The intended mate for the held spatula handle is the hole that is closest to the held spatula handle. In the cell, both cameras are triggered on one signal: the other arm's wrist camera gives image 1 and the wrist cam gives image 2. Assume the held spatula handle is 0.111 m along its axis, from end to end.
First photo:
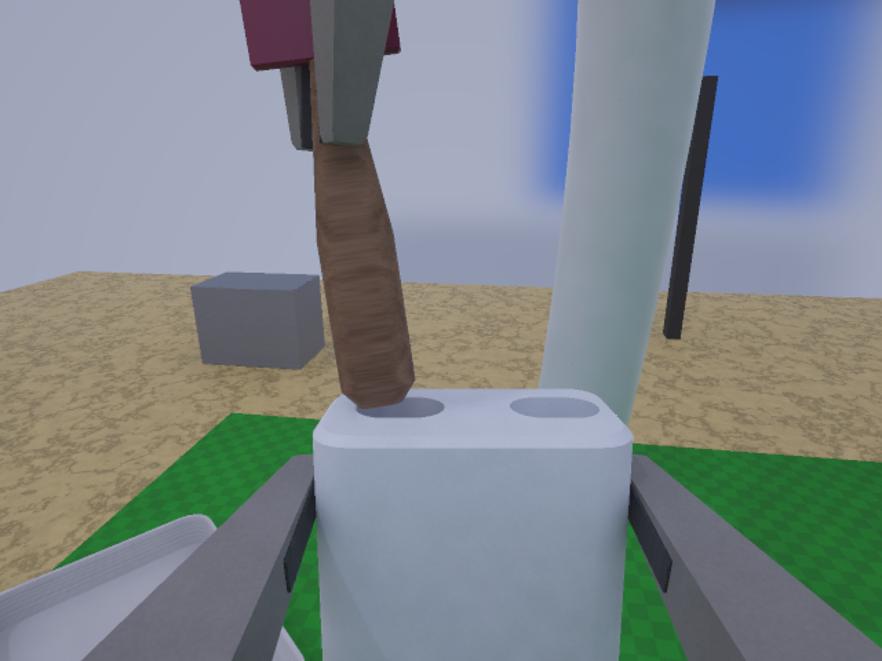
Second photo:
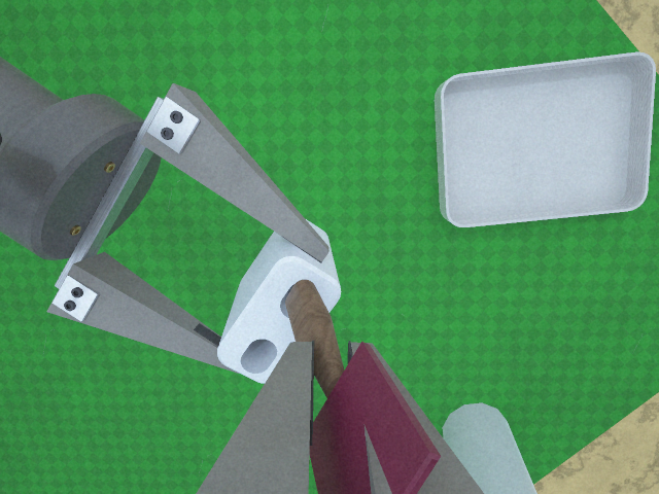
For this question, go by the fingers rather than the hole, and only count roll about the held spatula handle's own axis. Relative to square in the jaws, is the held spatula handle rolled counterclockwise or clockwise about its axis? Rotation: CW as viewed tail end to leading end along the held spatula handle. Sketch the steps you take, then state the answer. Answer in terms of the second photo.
Across its leading end, its midline runs from (294, 302) to (304, 283)
Square in the fingers, that would run from (299, 303) to (299, 282)
So it's rolled about 29° clockwise
Final answer: Clockwise

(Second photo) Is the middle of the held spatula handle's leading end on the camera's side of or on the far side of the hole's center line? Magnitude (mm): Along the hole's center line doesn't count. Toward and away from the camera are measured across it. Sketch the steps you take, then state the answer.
The second photo: leading end at (299, 293), hole at (299, 300)
The first photo: leading end at (381, 403), hole at (400, 407)
Let g be the gap along the axis, d the offset away from the second photo's camera, and s the offset to the right in the second photo
s ≈ 0.1 mm
In the second photo it looks -3.4 mm out along the axis: 0.45 g + 0.89 d = -3.4
In the first photo it looks 0.9 mm out along the axis: 0.95 g + 0.16 d + 0.29 s = 0.9
Solving: g = 1.7 mm, d = -4.7 mm
Final answer: Camera's side, 4.7 mm

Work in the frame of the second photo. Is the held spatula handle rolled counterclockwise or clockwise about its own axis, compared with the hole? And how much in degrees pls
Counterclockwise, 4°

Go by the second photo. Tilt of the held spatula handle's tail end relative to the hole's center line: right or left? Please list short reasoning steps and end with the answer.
Leading end at (299, 293)
50 mm back along its center line: (321, 349)
If it were straight, that would be at (300, 362)
The difference has a component of 21.3 px right
At about 3.15 px/mm, that's 21.3 / 3.15 = 6.8 mm
Its tail end leans asin(6.8 / 50) = 8° that way, so its leading end points left
Final answer: Right
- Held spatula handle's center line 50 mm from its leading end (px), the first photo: (344, 168)
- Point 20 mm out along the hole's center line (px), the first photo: (399, 317)
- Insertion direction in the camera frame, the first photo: [0.00, 0.99, 0.17]
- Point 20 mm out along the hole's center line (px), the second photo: (299, 323)
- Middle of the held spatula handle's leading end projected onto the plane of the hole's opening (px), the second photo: (299, 291)
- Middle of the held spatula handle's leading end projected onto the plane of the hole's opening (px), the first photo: (381, 410)
